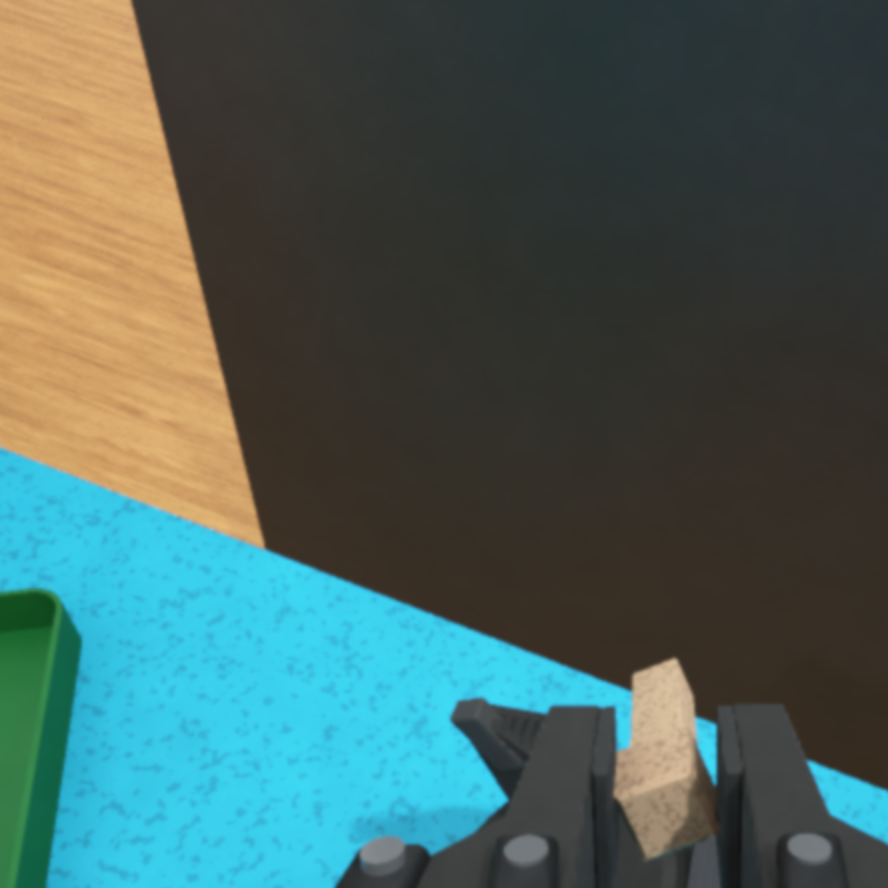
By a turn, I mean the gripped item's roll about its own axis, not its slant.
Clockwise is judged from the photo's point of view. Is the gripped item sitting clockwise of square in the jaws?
No
